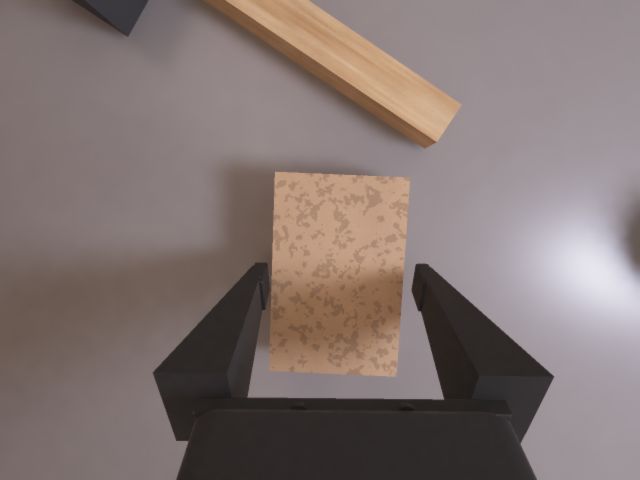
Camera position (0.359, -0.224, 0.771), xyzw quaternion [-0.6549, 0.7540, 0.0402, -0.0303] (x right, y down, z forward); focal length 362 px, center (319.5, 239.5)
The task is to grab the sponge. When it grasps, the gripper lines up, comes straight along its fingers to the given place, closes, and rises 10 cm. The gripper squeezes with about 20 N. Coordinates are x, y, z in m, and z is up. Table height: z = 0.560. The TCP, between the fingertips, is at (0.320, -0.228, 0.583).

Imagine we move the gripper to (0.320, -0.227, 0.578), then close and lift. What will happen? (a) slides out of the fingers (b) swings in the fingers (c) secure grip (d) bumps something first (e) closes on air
c

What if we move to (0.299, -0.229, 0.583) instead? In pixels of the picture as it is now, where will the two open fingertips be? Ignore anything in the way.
(276, 313) and (419, 314)

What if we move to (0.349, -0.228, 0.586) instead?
(259, 222) and (408, 223)

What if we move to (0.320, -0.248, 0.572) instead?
(307, 267) and (444, 268)
